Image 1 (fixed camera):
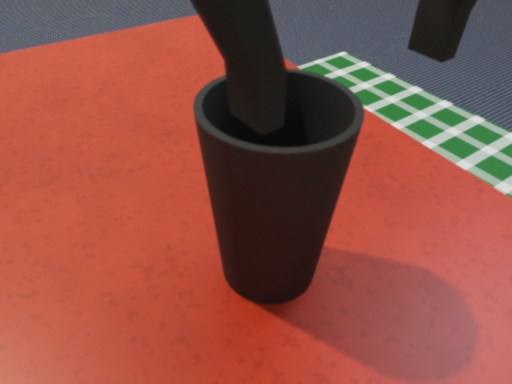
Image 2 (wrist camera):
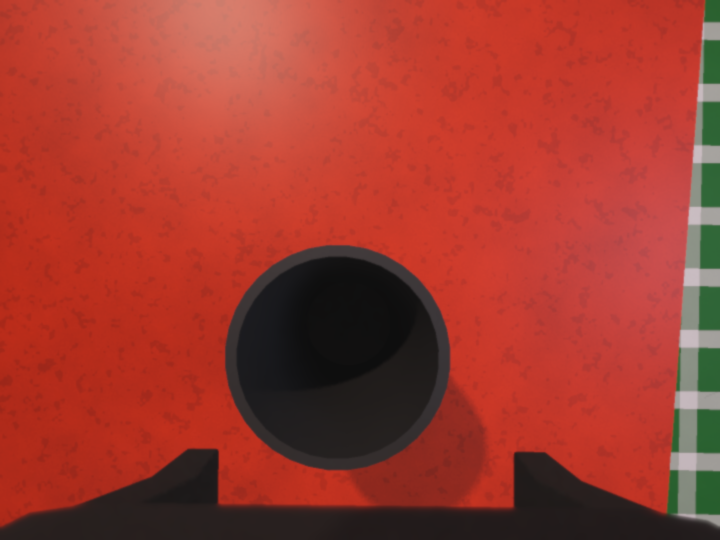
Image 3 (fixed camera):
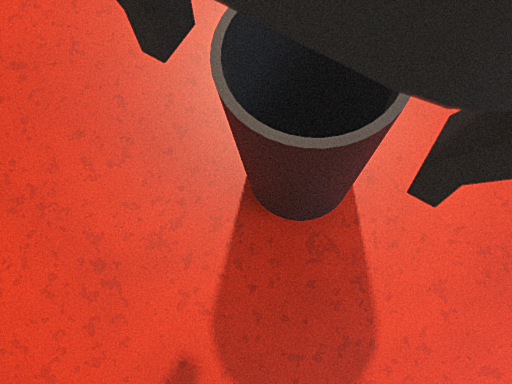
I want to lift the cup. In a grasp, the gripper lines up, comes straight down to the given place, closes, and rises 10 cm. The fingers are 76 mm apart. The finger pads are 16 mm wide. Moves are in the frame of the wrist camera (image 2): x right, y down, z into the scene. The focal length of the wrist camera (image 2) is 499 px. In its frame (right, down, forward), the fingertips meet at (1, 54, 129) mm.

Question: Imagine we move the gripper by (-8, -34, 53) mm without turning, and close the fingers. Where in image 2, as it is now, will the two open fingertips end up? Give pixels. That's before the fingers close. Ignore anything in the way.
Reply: (236, 326) and (445, 327)

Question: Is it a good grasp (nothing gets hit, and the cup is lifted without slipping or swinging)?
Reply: Yes

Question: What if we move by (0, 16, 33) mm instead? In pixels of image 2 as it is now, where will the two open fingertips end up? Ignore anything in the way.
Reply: (247, 487) and (482, 490)

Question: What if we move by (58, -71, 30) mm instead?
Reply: (426, 217) and (667, 218)

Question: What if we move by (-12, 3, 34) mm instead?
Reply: (211, 444) and (444, 446)

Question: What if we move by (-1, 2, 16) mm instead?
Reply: (231, 464) and (494, 466)

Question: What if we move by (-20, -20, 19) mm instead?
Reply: (168, 386) and (425, 388)

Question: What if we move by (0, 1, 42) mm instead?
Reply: (253, 430) and (475, 432)
